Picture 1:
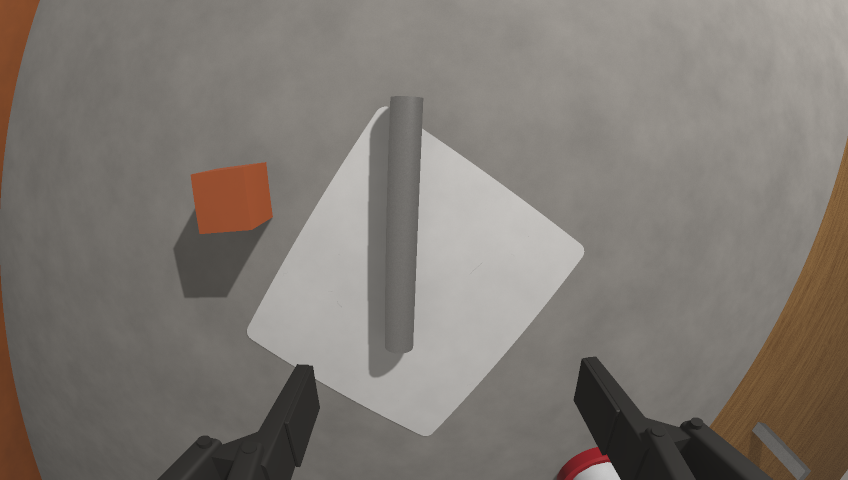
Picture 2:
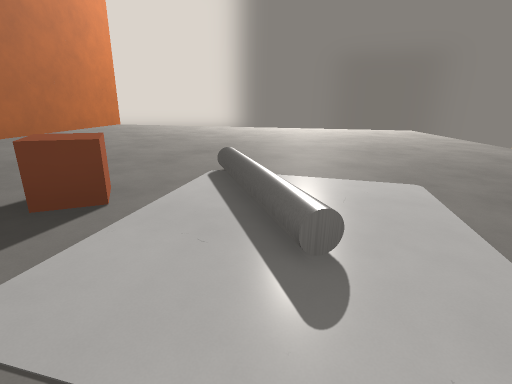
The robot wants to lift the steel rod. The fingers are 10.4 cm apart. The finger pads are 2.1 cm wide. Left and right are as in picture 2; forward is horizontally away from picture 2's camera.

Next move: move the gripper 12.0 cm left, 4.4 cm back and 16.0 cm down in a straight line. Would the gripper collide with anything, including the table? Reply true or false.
false
